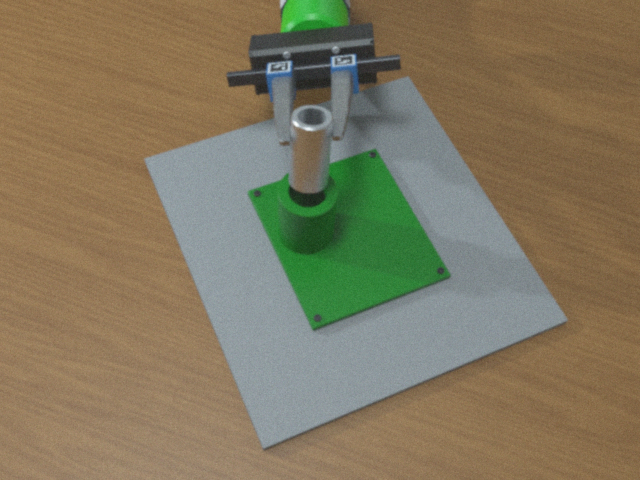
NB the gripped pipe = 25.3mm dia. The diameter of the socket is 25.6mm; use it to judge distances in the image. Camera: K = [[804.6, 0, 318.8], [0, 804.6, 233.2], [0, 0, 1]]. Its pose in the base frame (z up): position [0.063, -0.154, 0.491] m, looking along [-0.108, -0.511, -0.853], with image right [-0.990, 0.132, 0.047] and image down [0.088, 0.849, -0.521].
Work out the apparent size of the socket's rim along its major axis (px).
39
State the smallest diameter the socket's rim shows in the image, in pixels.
32
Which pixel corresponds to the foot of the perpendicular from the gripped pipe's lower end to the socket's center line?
x=308, y=182
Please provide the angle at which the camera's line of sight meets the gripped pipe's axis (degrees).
50
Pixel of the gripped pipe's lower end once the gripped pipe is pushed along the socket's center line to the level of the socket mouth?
x=307, y=188
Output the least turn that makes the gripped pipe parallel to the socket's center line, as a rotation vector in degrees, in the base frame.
[-15, 3, 0]
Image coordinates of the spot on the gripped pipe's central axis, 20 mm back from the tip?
x=309, y=155
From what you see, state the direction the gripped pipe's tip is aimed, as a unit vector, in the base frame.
[0.04, 0.25, -0.97]
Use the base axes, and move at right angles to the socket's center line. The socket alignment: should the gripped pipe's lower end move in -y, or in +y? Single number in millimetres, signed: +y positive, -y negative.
2.1
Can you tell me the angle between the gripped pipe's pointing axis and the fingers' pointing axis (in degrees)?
96
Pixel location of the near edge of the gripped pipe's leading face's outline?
x=307, y=193
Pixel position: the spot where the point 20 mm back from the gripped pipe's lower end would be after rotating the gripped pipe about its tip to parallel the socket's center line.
x=309, y=161
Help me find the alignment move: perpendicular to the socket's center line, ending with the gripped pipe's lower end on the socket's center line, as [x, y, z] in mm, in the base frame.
[0.2, 2.1, 0.0]
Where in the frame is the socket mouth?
x=307, y=191
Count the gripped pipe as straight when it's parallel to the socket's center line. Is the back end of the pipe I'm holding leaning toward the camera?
No.
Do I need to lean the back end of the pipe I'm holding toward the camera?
Yes.
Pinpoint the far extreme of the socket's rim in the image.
x=308, y=175
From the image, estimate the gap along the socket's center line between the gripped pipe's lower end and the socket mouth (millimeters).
9.1
